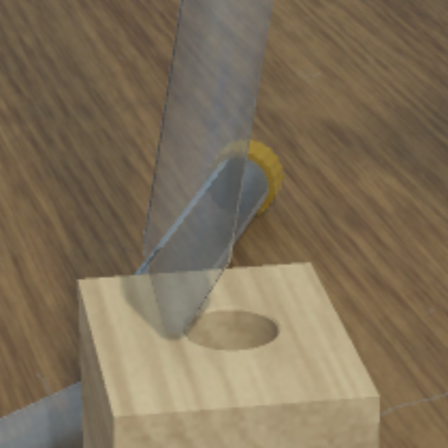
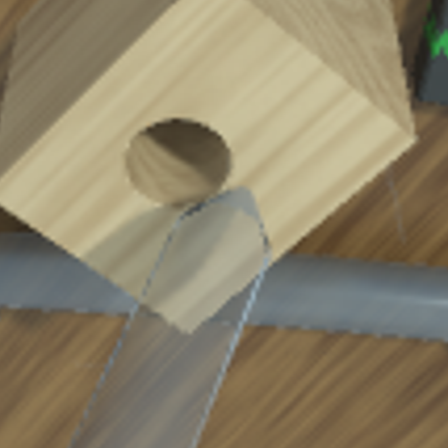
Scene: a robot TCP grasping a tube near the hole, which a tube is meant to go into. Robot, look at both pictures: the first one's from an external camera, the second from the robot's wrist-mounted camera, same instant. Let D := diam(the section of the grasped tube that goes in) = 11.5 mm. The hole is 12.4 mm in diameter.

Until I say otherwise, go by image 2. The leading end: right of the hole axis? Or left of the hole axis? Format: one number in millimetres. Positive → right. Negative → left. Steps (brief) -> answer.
Leading end at [242, 196], hole at [178, 165]
Gap along the axis ≈ 1.6 mm
Pushed straight in, it lands at [242, 188]
Its miss has a component of 64.5 px right
Scale that way ≈ 8.46 px/mm
Offset = 64.5 / 8.46 = 7.6 mm
So: +7.6
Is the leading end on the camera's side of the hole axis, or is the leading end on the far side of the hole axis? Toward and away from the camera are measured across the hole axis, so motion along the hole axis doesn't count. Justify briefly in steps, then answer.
Image 2: leading end at [242, 196], hole at [178, 165]
Image 1: leading end at [173, 330], hole at [230, 328]
Let g be the gap along the axis, d the offset away from image 2's camera, and s the offset to the right in image 2
s ≈ 7.6 mm
In image 2 it looks 3.5 mm out along the axis: 0.55 g + 0.83 d - 0.03 s = 3.5
In image 1 it looks -0.3 mm out along the axis: 0.9 g + 0.27 d - 0.35 s = -0.3
Solving: g = 1.6 mm, d = 3.4 mm
So: far side
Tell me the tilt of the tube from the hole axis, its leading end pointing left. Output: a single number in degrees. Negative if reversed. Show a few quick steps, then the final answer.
Leading end at [242, 196]
30 mm back along its center line: [173, 352]
If it were straight, that would be at [246, 360]
The difference has a component of 73.0 px left
At about 9.58 px/mm, that's 73.0 / 9.58 = 7.6 mm
Its back end leans asin(7.6 / 30) = 15° that way, so its leading end points right
So: -15
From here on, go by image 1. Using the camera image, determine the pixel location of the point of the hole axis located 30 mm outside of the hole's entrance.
[229, 113]
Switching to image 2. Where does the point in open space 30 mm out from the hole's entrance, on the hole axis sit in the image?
[173, 325]
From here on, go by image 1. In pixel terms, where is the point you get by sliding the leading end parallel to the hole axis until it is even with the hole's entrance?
[174, 341]
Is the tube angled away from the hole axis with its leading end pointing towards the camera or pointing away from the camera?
towards
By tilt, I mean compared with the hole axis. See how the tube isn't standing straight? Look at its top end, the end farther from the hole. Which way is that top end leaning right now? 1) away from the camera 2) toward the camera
1
